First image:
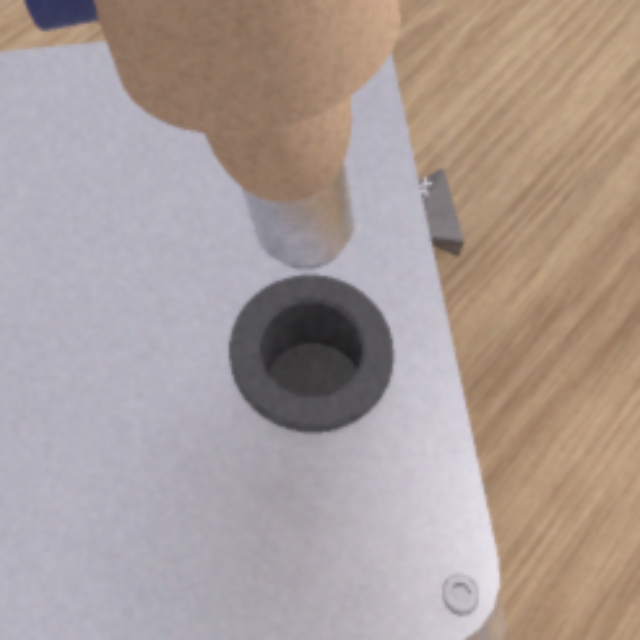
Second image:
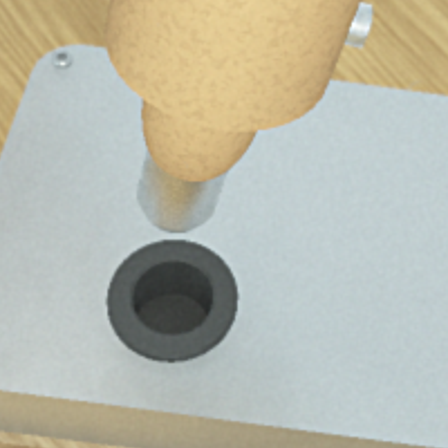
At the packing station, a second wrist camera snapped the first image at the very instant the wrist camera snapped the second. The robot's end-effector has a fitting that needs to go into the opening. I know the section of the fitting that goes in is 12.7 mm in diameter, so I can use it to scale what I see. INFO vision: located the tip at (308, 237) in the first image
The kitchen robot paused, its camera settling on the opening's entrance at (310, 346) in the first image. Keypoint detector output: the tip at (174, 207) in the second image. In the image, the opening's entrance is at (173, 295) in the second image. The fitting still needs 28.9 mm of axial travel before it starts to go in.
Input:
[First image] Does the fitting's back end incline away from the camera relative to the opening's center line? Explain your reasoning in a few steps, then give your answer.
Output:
If it were straight, the fitting would be seen about 32° from end-on
It's seen about 40° from end-on
Its back end leans 40 - 32 = 8° away from the camera, so its tip points towards the camera
Final answer: yes

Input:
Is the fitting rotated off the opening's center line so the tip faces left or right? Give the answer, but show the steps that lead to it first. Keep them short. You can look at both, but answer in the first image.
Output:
Tip at (308, 237)
30 mm back along its center line: (263, 62)
If it were straight, that would be at (299, 85)
The difference has a component of 34.5 px left
At about 9.19 px/mm, that's 34.5 / 9.19 = 3.8 mm
Its back end leans asin(3.8 / 30) = 7° that way, so its tip points right
Final answer: right

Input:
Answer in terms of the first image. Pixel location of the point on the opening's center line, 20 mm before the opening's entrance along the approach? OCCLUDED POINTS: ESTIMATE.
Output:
(305, 272)

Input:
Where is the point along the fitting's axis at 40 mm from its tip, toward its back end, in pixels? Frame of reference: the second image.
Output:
(228, 18)

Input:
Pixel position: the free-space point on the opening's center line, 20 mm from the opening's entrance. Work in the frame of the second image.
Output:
(176, 235)

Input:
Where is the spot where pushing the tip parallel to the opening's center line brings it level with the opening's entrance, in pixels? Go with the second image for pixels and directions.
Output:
(170, 297)

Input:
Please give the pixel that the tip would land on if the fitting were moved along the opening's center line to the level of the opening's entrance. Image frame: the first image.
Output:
(315, 348)

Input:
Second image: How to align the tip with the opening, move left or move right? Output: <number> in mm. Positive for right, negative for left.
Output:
0.5
